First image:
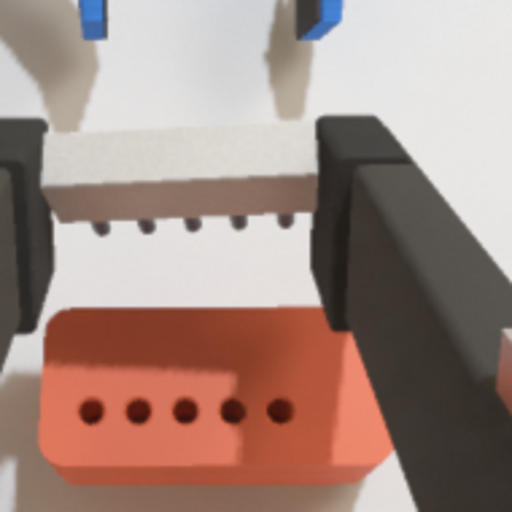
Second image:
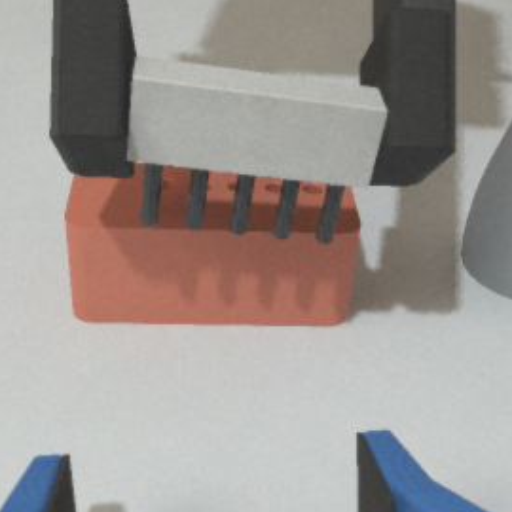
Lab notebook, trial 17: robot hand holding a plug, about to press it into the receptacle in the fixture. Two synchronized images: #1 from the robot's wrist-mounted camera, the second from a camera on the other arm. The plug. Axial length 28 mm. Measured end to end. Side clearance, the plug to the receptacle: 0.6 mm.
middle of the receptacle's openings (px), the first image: (185, 411)
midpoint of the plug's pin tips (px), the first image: (193, 224)
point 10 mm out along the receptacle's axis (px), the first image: (185, 398)
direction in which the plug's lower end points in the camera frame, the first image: [0.10, 0.38, 0.92]
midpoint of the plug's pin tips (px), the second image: (237, 230)
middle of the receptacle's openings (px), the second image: (238, 185)
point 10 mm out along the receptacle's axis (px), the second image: (240, 143)
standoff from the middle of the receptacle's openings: 7.9 mm
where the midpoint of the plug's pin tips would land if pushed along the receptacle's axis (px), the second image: (235, 266)
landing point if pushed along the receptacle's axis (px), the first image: (192, 240)
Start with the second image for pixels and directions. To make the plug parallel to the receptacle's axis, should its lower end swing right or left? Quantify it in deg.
right, 5.3°
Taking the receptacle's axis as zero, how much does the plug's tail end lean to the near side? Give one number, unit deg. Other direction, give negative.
-0.3
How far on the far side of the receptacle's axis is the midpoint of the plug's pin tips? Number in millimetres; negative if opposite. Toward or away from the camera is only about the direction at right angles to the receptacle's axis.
-31.0
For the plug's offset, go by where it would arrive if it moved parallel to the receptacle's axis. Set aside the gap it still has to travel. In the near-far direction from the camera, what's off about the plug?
It's too near the camera.
